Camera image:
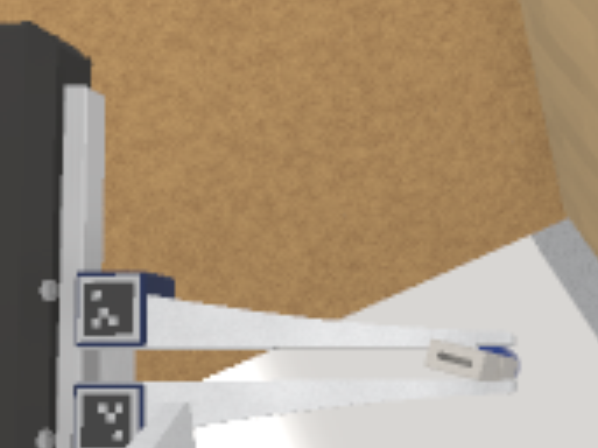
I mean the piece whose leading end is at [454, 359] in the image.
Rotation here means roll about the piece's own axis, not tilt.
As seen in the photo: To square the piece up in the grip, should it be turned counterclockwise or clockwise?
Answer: counterclockwise
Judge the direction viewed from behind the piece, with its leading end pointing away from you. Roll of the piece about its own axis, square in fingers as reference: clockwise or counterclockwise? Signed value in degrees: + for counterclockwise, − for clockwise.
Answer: 15
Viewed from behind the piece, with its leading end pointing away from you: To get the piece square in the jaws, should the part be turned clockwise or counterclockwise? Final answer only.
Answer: clockwise
